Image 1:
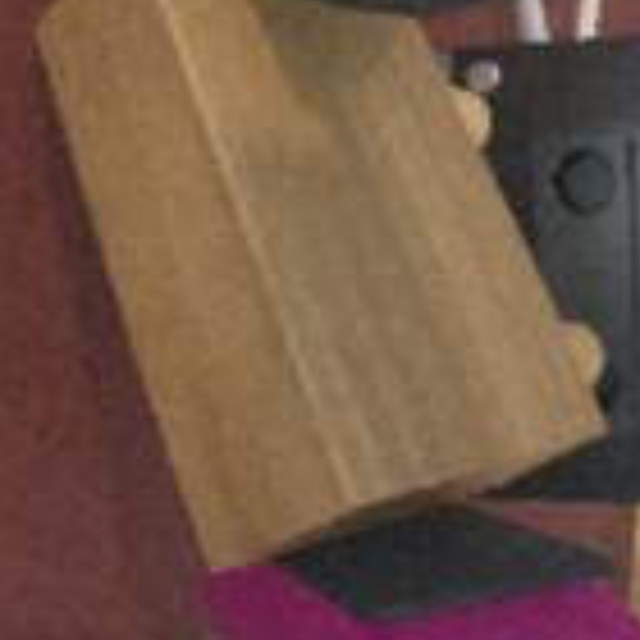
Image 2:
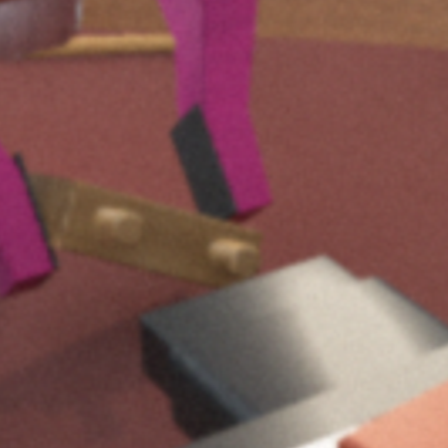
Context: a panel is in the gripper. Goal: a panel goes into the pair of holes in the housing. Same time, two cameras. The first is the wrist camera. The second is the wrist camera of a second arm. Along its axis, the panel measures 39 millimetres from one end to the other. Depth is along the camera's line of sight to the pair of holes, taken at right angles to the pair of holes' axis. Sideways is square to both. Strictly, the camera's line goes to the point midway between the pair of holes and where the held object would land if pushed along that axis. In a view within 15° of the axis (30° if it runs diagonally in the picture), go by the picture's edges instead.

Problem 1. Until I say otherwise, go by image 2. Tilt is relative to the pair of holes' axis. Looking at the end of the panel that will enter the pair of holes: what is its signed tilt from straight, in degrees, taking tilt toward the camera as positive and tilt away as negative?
17°
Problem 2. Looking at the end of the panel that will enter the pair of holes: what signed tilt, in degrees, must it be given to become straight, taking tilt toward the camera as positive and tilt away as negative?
-17°
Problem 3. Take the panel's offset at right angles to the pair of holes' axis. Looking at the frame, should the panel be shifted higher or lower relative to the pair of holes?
Lower
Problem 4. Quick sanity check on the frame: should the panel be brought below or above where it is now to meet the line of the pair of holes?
Below
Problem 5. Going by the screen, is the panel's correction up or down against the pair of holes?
The correction is down on the screen.
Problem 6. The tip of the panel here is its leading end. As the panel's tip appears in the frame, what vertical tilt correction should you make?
Tip tilted down
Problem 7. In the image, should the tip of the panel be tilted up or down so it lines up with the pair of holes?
down
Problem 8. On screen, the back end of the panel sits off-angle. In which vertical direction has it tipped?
Down
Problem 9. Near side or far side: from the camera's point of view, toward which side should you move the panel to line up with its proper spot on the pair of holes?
Near side
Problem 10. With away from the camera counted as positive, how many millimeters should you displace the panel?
-6 mm
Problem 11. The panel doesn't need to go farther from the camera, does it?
No, it doesn't.
